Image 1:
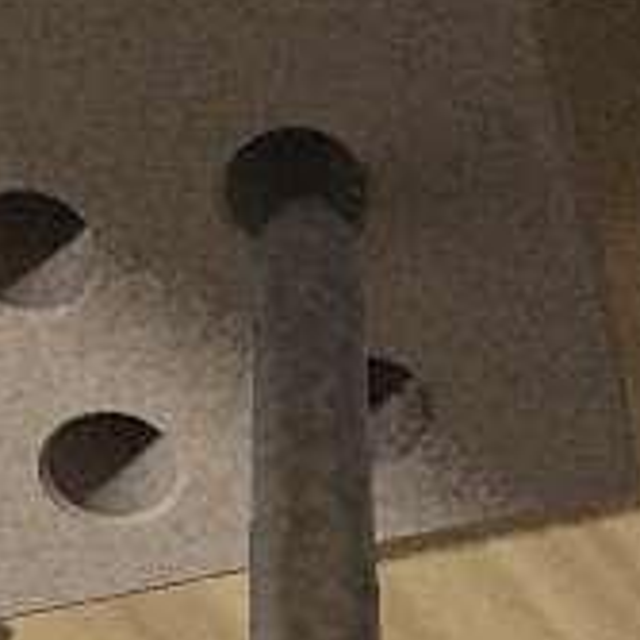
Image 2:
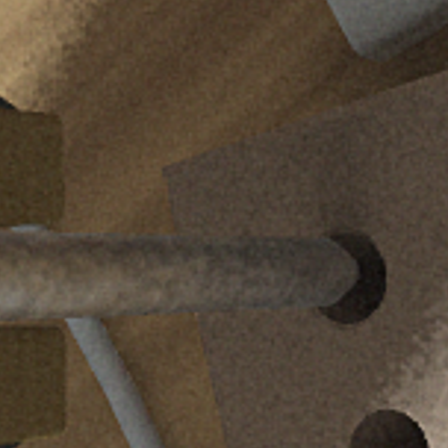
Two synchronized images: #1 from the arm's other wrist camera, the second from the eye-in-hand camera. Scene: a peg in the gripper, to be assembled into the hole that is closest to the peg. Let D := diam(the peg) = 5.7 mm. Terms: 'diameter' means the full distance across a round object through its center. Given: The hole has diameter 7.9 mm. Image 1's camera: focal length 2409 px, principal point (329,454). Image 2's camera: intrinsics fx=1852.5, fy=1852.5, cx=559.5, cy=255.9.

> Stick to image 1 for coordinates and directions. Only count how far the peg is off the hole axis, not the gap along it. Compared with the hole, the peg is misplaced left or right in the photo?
Right
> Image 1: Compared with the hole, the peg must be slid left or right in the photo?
Left
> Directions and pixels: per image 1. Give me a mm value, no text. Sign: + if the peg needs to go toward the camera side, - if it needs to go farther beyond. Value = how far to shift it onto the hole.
1
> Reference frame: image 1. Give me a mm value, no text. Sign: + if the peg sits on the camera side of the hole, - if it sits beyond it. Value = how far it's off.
-1
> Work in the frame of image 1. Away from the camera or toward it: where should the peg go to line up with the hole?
Toward it
